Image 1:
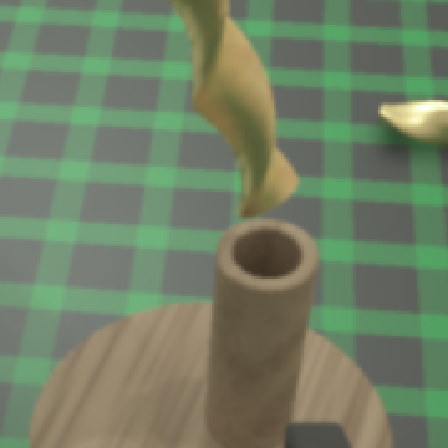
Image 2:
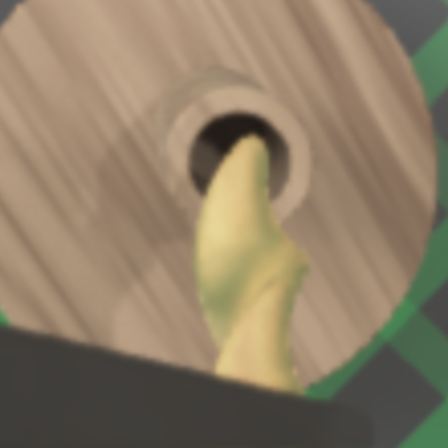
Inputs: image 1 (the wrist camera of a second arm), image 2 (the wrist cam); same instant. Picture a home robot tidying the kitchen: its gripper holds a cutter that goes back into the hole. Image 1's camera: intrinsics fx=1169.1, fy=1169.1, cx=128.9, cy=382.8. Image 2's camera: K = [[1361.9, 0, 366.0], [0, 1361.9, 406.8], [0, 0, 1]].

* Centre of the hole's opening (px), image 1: (267, 252)
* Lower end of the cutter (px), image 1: (268, 196)
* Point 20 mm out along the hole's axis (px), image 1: (279, 150)
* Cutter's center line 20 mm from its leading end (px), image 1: (236, 110)
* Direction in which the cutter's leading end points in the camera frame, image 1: [0.31, 0.43, 0.85]
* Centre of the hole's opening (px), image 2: (240, 164)
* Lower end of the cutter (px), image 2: (243, 183)
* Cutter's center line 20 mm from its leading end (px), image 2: (256, 296)
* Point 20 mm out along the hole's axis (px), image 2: (259, 190)
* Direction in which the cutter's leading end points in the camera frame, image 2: [-0.13, -0.62, 0.78]
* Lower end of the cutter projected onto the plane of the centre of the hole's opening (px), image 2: (233, 169)
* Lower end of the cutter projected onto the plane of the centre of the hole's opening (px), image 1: (261, 251)
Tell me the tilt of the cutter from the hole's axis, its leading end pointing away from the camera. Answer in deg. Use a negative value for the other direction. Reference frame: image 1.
+15
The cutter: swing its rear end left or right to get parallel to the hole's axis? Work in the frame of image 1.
Right
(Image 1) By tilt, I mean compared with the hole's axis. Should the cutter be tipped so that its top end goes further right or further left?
right
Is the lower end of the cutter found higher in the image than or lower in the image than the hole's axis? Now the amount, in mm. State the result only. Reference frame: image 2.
1 mm lower
